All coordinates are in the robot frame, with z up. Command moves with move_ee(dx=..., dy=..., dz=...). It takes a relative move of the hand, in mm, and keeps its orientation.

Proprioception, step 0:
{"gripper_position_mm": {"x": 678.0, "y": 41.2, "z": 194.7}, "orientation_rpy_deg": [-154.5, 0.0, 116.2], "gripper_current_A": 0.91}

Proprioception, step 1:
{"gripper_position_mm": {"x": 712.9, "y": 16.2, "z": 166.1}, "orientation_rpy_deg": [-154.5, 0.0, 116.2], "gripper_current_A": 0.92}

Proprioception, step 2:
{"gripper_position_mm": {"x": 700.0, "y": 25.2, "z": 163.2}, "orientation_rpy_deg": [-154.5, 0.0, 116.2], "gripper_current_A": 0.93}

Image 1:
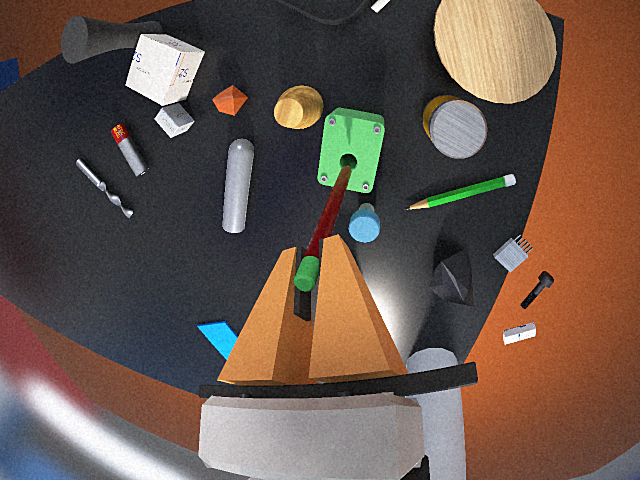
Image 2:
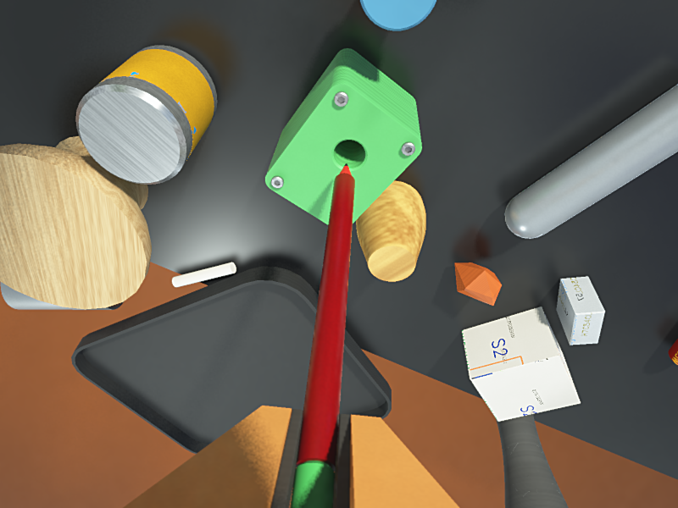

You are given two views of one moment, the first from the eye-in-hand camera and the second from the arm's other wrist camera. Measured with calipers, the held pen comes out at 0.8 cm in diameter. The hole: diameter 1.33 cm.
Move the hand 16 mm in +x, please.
move_ee(dx=16.0, dy=0.0, dz=0.0)
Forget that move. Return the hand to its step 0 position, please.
move_ee(dx=-22.0, dy=16.0, dz=31.5)
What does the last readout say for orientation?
[-154.5, 0.0, 116.2]
